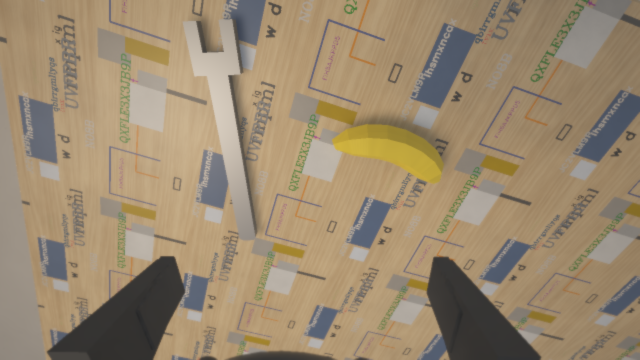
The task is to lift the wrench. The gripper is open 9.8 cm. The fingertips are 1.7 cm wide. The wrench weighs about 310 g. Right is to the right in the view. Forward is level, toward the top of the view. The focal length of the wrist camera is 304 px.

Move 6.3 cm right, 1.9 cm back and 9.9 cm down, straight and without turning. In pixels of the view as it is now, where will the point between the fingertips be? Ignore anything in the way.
(403, 194)

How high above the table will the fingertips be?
7.5 cm

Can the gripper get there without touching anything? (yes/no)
yes
